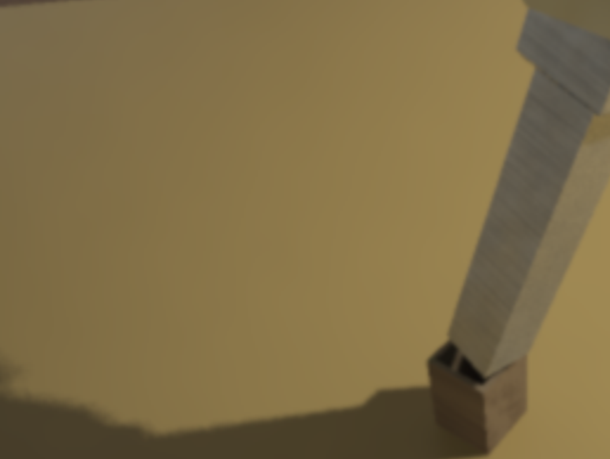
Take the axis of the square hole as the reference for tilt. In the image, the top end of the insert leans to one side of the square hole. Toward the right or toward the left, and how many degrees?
Toward the right, 17°

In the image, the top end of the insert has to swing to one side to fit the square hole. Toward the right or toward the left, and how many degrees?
Toward the left, 17°

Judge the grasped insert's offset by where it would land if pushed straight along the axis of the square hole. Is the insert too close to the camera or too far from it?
Too close

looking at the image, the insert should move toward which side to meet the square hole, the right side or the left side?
the left side

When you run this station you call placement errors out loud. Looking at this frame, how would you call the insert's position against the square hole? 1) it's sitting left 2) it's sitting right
2

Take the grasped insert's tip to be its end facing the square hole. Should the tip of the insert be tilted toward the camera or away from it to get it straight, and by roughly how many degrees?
Toward the camera, 3°

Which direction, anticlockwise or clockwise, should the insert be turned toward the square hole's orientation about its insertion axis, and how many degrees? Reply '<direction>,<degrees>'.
anticlockwise,12

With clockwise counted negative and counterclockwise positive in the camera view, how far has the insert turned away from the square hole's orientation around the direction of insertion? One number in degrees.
-12°

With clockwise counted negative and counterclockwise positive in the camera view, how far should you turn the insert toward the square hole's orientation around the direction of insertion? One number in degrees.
+12°
